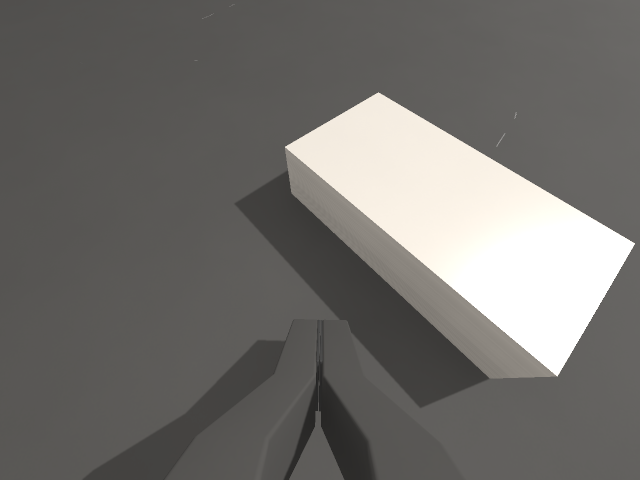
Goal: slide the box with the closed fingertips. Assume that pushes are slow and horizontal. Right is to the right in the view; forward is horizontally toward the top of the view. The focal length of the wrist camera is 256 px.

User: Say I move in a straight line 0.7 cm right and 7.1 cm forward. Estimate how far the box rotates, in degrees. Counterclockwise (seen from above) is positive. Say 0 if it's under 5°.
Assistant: -18
